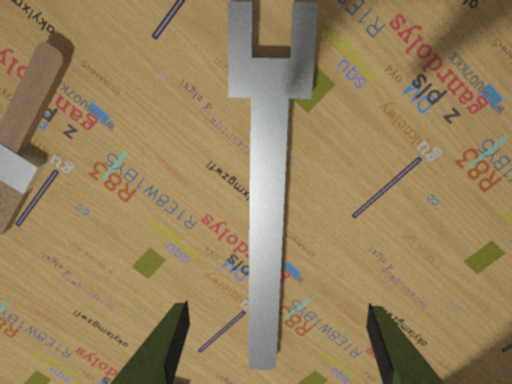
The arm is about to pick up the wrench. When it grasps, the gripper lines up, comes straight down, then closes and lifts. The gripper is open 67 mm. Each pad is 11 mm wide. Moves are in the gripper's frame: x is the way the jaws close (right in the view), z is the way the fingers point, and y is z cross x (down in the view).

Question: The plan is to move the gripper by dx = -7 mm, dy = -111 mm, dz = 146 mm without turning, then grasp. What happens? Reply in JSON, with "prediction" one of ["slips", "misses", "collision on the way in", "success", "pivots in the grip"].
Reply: {"prediction": "pivots in the grip"}
